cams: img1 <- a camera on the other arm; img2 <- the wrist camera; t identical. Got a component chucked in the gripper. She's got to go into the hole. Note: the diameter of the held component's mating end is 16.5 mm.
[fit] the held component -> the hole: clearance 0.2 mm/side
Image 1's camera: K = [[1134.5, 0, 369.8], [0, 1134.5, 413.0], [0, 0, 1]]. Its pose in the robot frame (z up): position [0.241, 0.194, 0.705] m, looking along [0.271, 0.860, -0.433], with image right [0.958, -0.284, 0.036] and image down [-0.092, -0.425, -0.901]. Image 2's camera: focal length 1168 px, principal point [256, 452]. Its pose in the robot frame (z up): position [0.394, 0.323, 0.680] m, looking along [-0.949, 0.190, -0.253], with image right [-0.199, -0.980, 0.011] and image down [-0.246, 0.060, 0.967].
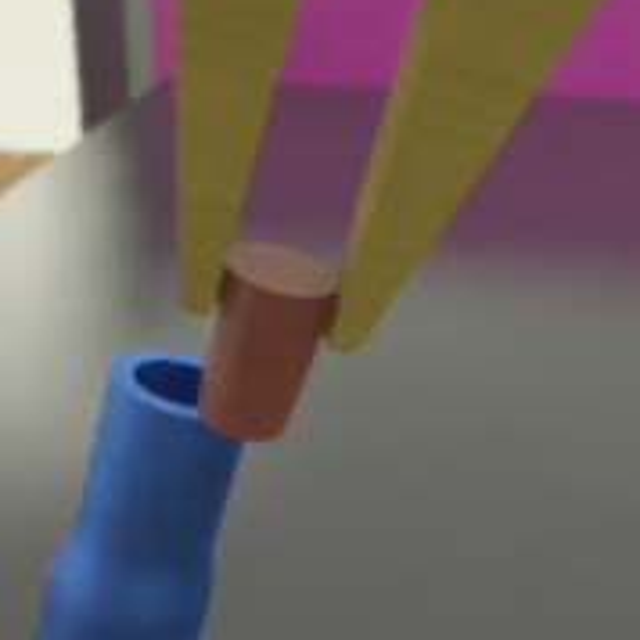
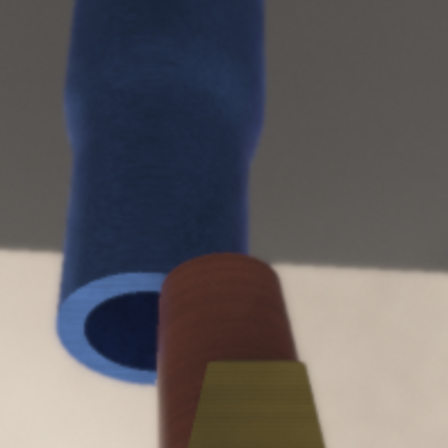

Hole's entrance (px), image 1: [184, 383]
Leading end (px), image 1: [242, 415]
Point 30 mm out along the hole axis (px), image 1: [230, 208]
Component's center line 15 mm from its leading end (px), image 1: [264, 332]
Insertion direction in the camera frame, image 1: [-0.30, 0.87, 0.38]
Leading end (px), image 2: [220, 291]
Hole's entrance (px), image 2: [152, 333]
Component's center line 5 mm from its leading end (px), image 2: [224, 326]
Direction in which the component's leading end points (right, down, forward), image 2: [-0.09, -0.88, 0.47]
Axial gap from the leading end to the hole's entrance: 1 mm
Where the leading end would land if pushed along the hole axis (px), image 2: [221, 285]
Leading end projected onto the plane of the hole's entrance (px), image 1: [241, 420]
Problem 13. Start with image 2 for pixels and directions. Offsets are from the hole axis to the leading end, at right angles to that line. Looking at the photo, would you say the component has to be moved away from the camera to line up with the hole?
Yes
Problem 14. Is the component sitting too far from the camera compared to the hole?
No
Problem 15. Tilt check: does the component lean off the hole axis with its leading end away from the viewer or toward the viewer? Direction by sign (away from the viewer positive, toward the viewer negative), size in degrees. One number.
-1
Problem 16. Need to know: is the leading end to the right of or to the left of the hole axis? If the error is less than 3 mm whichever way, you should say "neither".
Right
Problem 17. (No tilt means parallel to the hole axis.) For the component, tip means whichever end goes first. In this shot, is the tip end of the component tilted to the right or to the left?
It's tilted to the left.
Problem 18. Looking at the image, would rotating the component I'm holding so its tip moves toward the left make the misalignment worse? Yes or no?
Yes
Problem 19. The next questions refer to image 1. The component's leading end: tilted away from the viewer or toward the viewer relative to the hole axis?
Away
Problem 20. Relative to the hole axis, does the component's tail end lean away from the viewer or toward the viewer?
Toward
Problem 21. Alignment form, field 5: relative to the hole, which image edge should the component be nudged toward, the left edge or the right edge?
Left edge
